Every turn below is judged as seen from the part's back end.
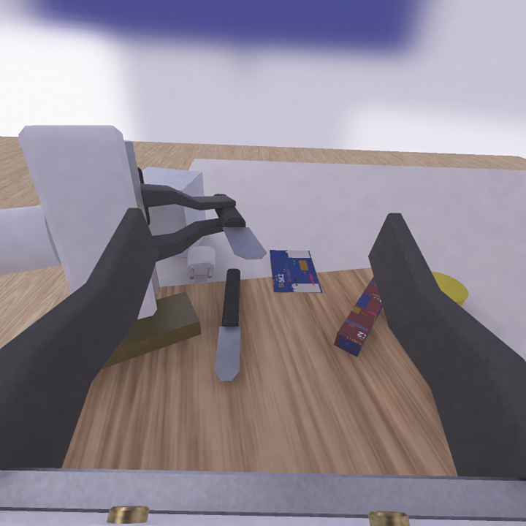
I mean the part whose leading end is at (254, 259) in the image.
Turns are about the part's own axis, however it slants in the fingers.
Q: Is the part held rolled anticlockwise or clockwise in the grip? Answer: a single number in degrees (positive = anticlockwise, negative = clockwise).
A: 5.2

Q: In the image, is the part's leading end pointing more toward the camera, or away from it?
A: toward
